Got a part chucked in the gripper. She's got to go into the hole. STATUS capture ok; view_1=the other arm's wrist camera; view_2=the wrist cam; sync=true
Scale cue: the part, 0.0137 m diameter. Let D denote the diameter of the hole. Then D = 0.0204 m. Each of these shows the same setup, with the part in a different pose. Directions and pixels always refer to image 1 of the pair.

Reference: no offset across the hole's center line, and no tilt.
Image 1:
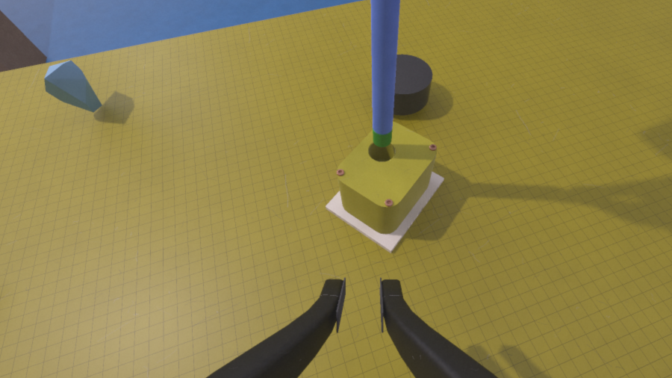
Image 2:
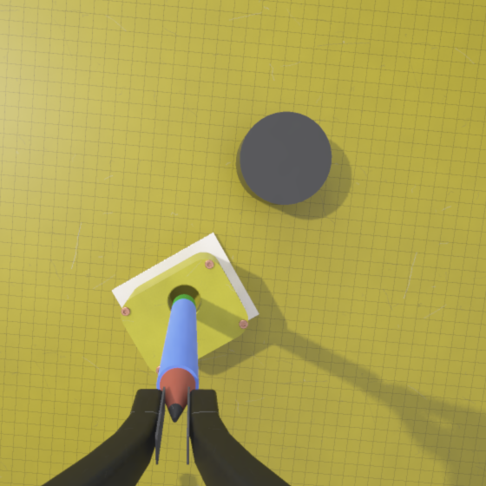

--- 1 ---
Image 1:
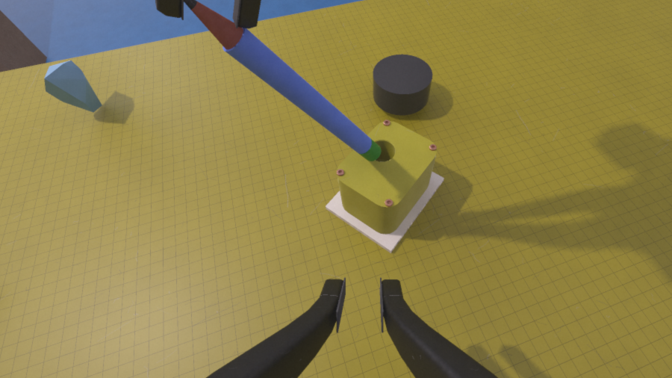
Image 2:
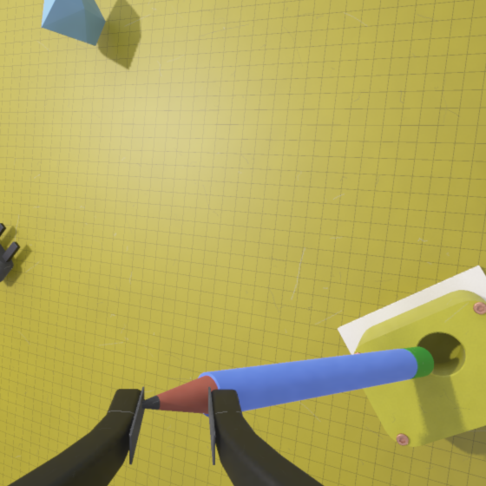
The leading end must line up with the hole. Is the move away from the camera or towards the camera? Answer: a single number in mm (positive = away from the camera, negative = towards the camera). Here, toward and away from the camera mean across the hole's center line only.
6.5
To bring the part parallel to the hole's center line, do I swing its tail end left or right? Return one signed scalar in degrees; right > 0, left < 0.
29
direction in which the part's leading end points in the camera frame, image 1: [0.49, 0.33, 0.81]
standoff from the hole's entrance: 4.9 mm
